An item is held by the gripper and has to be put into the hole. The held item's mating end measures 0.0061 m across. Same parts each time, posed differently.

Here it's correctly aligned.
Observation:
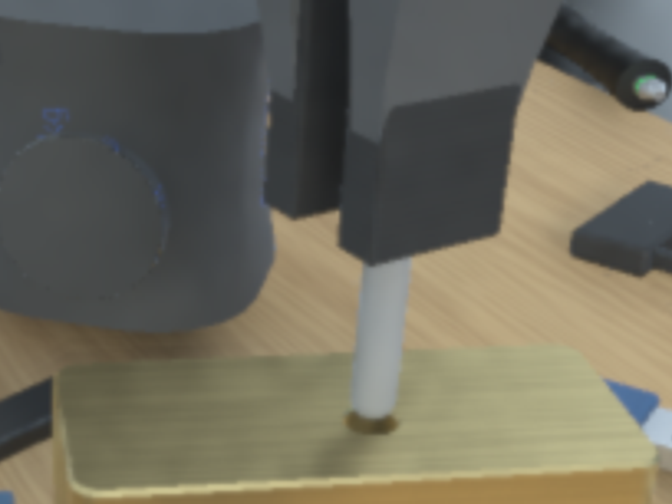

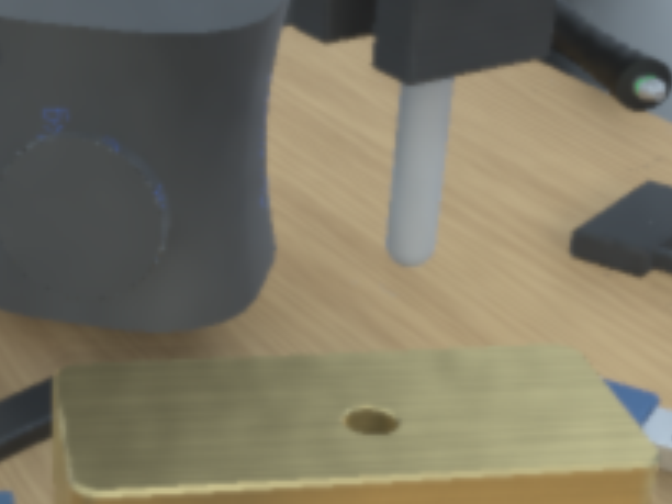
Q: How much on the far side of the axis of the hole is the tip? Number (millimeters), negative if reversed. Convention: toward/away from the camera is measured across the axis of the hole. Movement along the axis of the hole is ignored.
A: -2.8
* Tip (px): (408, 264)
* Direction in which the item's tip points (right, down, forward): [-0.02, 0.86, 0.51]
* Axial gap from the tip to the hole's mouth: 24.1 mm

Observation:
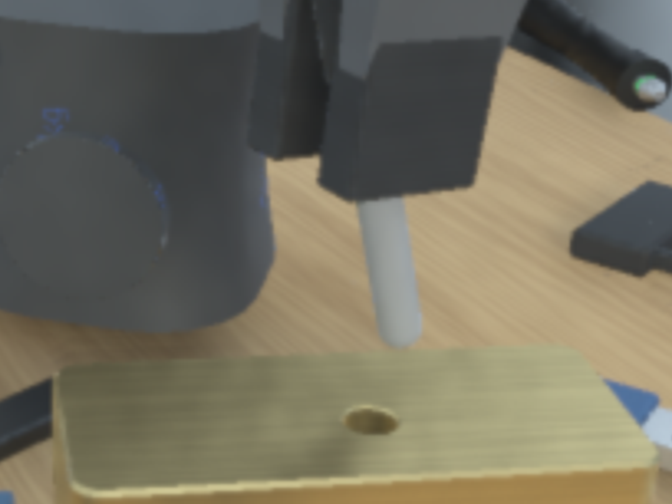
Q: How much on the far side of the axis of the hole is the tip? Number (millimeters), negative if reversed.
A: +10.9
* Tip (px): (402, 344)
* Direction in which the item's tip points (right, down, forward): [0.20, 0.80, 0.57]
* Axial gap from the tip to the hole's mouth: 6.2 mm

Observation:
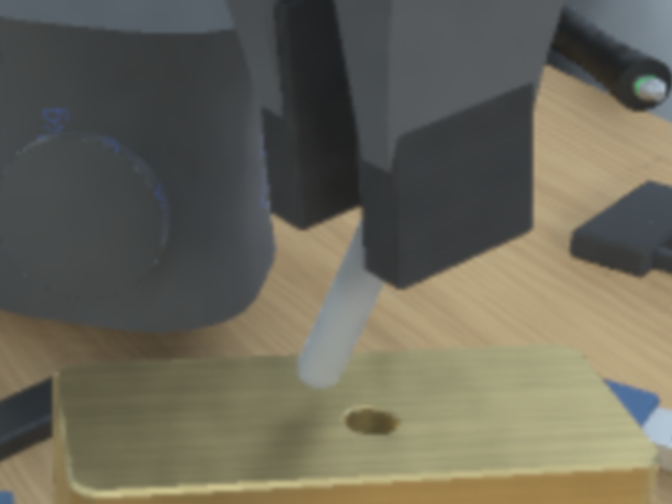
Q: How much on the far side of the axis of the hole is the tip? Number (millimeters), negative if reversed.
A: +3.4
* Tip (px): (312, 383)
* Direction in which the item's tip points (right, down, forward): [-0.30, 0.75, 0.59]
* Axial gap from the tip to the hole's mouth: 2.9 mm

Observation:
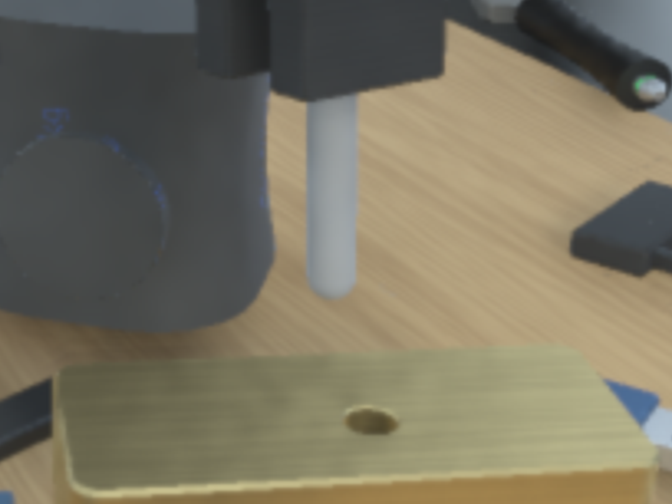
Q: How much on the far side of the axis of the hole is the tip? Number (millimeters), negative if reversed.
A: -3.8
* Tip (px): (331, 298)
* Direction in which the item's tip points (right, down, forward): [0.03, 0.92, 0.39]
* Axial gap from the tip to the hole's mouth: 19.1 mm

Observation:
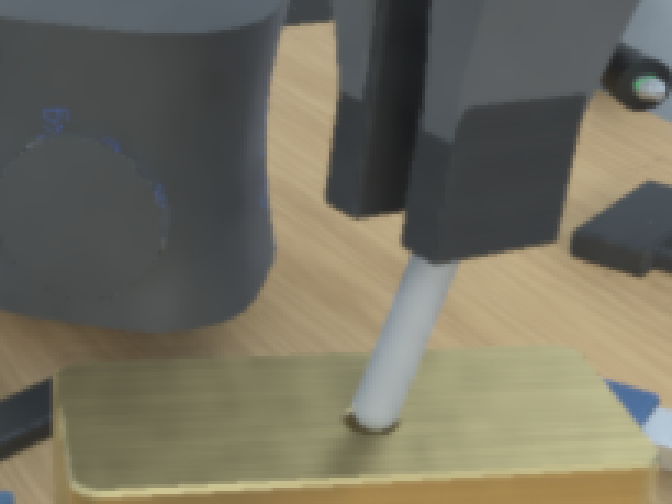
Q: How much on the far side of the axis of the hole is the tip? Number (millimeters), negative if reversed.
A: -2.4
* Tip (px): (368, 426)
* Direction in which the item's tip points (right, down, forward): [-0.32, 0.90, 0.29]
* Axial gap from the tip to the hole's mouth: 0.4 mm

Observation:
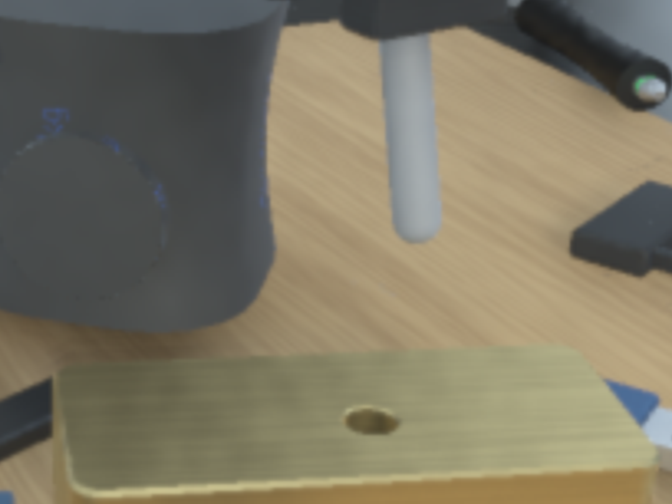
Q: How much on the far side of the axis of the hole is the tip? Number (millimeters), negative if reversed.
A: -0.5
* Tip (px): (418, 243)
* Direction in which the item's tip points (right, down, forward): [0.11, 0.95, 0.28]
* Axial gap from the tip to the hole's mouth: 26.1 mm
